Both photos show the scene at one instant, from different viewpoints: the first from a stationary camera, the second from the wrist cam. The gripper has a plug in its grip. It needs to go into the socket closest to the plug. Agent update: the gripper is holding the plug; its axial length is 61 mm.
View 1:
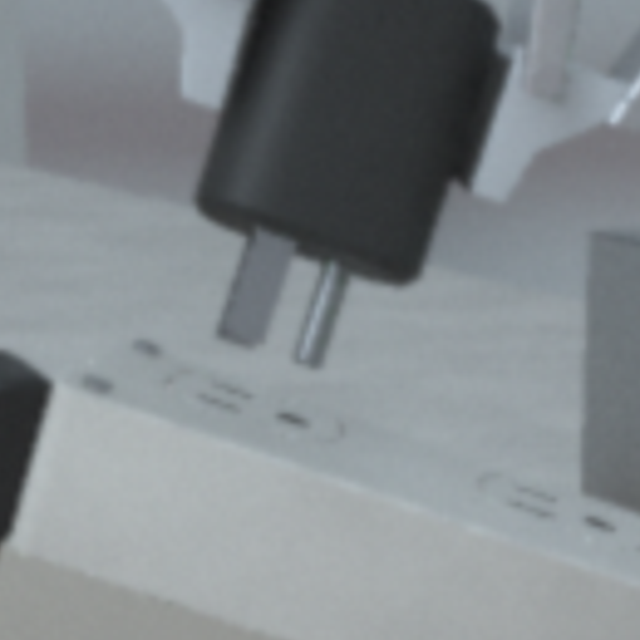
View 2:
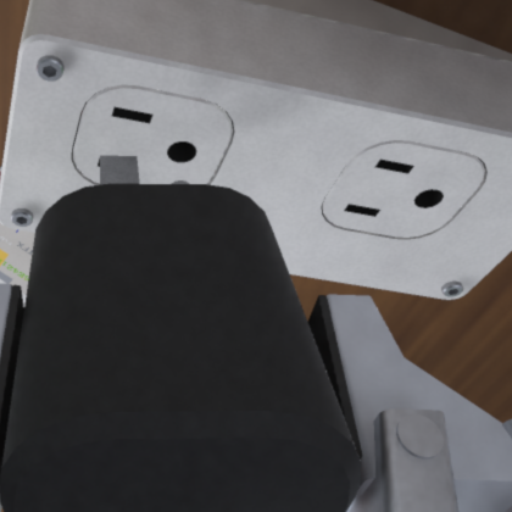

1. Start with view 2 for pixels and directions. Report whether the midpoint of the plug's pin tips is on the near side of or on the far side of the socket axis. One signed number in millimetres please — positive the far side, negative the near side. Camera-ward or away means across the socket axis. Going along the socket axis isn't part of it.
2.1

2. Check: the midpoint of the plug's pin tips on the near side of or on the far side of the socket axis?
far side

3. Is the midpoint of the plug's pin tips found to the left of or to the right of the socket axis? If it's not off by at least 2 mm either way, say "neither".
neither

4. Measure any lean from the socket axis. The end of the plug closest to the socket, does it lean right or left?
It leans left.

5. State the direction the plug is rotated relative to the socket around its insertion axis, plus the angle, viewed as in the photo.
counterclockwise, 12°

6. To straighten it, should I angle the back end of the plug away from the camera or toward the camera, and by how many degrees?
Away from the camera, 14 degrees

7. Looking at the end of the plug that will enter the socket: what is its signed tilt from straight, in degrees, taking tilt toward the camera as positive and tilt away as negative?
-14°
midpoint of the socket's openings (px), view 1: x=256, y=407
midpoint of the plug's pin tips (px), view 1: x=269, y=353
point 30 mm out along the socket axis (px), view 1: x=313, y=222
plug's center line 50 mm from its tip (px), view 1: x=371, y=43
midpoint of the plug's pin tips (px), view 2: x=146, y=190
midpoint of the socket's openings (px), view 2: x=151, y=146
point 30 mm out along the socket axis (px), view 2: x=152, y=279
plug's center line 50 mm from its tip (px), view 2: x=172, y=422
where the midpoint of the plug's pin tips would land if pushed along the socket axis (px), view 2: x=146, y=154
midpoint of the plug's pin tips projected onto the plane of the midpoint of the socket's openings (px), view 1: x=252, y=408
